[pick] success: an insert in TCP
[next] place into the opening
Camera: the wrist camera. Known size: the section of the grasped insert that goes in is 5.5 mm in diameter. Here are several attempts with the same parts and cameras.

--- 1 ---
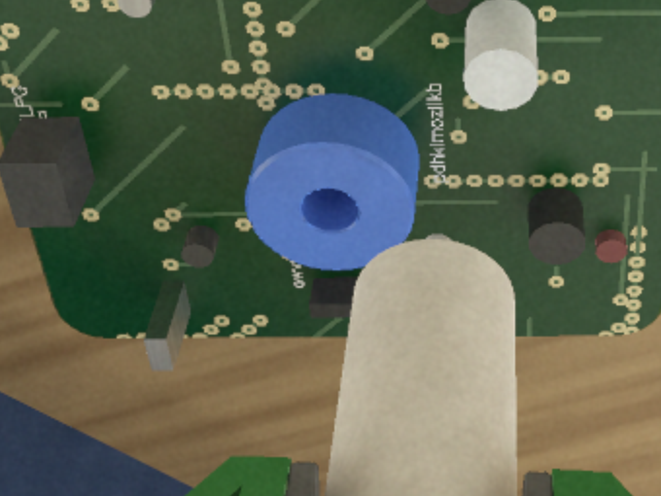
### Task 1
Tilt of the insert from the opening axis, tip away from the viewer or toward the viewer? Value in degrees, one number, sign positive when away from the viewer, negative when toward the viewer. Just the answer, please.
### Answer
0
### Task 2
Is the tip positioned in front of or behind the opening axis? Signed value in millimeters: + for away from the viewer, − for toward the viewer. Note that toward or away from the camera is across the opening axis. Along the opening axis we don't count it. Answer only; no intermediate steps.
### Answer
-2.0
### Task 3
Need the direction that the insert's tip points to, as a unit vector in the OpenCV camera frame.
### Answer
[0.00, -0.56, 0.83]

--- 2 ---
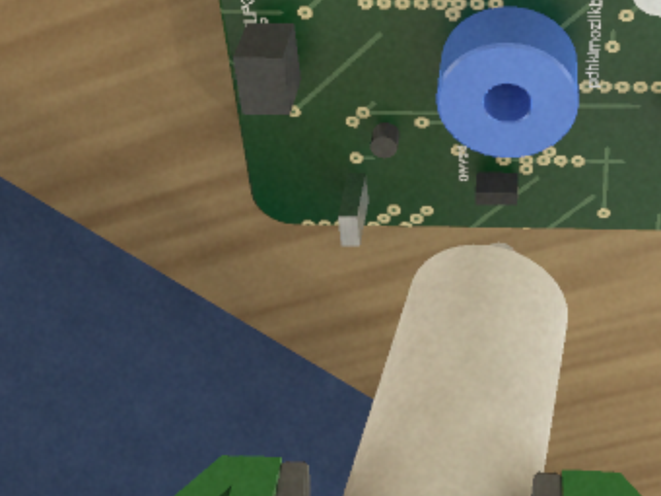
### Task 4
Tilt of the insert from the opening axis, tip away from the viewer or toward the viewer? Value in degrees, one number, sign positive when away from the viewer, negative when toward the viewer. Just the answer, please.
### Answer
1
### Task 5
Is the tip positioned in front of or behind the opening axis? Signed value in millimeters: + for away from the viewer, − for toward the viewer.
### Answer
-4.0
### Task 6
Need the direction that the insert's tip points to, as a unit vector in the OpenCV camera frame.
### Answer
[0.16, -0.53, 0.83]

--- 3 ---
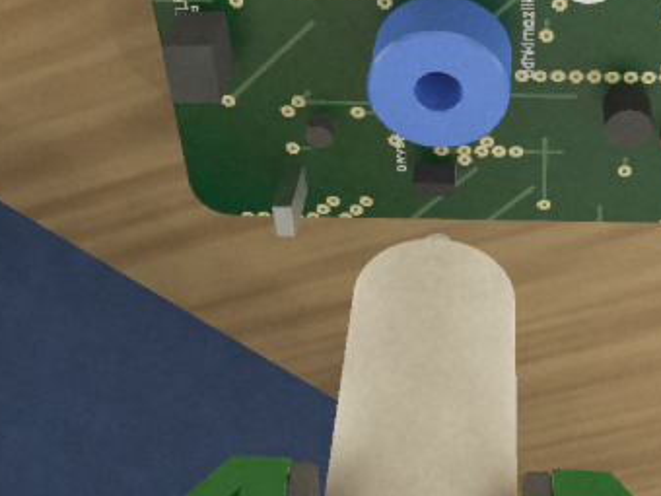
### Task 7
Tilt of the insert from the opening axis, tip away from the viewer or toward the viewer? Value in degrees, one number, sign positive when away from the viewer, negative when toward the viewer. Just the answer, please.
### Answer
0
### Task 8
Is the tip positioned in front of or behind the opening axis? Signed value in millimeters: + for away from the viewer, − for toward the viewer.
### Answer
-3.2
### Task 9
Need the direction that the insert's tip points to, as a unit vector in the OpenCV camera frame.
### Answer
[0.00, -0.56, 0.83]

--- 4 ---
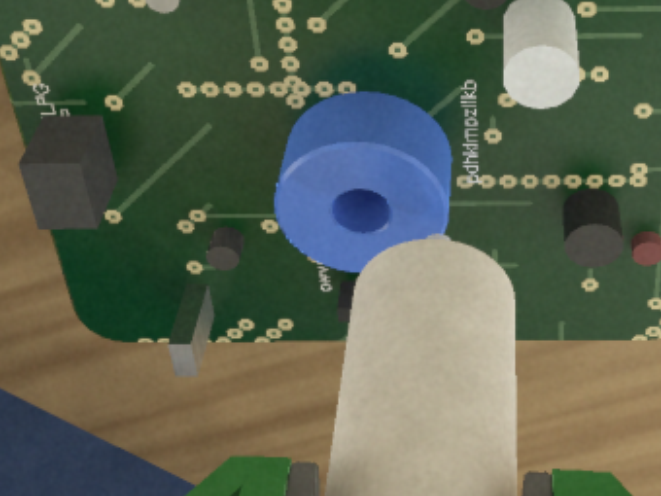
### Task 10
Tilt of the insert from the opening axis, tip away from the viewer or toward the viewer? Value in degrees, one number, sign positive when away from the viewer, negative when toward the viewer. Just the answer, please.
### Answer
0
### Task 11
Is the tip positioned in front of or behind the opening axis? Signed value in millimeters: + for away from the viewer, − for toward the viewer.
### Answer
0.8
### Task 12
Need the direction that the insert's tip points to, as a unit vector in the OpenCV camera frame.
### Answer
[0.00, -0.56, 0.83]

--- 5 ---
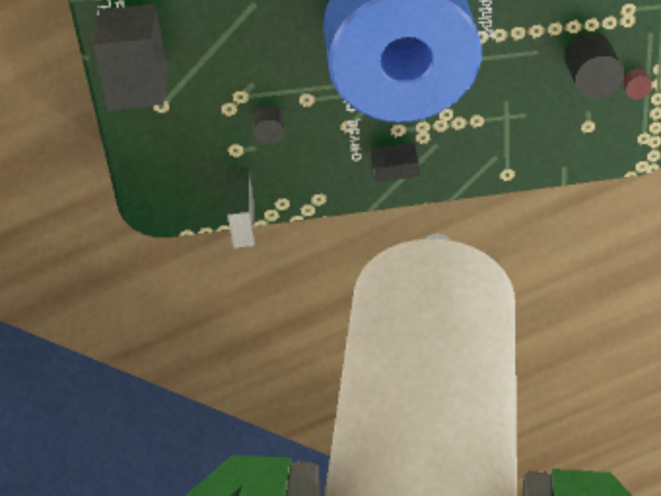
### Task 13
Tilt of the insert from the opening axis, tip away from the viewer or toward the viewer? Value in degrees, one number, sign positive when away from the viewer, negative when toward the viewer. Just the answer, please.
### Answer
-1
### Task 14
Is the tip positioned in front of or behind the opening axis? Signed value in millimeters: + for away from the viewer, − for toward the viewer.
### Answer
6.2
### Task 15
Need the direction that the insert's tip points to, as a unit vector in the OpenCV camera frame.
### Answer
[0.00, -0.56, 0.83]

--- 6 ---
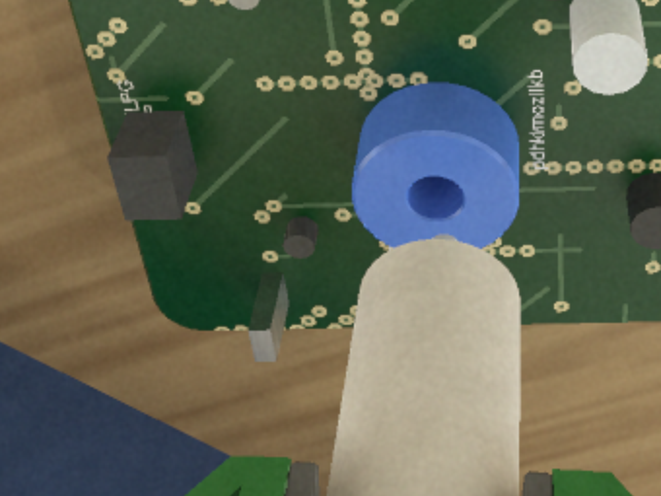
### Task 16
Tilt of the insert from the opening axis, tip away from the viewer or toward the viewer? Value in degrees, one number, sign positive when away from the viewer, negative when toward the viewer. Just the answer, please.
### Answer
0
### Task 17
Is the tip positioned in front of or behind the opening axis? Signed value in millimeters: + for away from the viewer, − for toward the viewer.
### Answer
0.0
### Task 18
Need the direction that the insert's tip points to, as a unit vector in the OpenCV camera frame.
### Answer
[0.02, -0.56, 0.83]

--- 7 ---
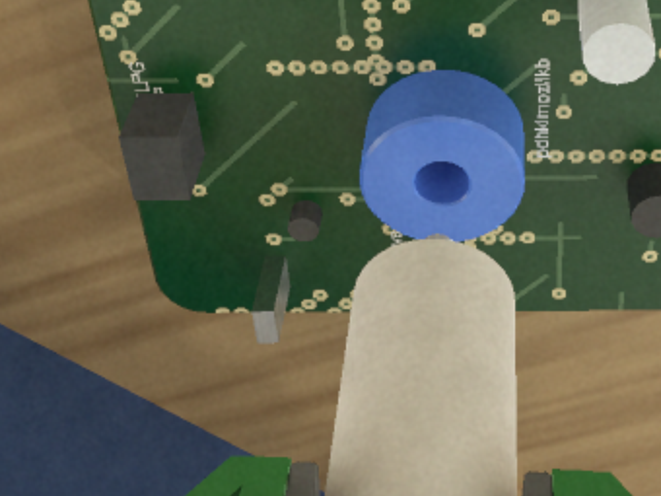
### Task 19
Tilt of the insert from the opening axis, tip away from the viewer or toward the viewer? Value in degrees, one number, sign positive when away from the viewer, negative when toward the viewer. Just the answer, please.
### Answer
0
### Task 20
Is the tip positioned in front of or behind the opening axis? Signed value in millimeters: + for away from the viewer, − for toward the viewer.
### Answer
0.0
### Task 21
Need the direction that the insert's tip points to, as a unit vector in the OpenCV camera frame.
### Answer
[0.00, -0.56, 0.83]

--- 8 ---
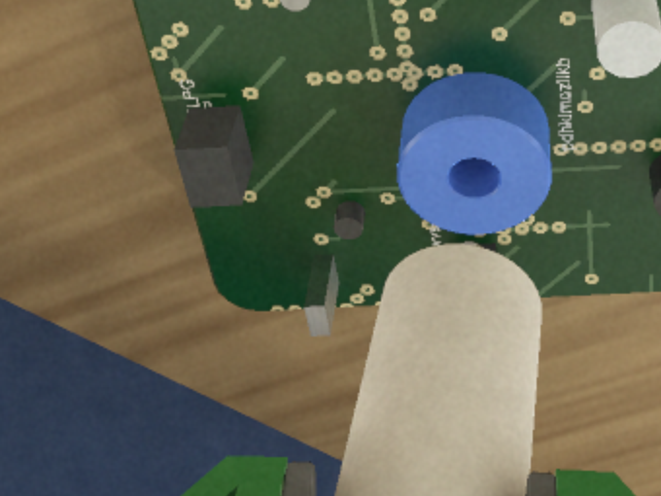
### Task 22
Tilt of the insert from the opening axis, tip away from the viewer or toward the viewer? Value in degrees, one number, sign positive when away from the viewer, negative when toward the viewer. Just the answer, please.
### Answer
2
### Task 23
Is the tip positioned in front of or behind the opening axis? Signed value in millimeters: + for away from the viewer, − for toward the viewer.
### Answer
-4.2
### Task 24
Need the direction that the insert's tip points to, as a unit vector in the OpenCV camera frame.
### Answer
[0.08, -0.53, 0.84]
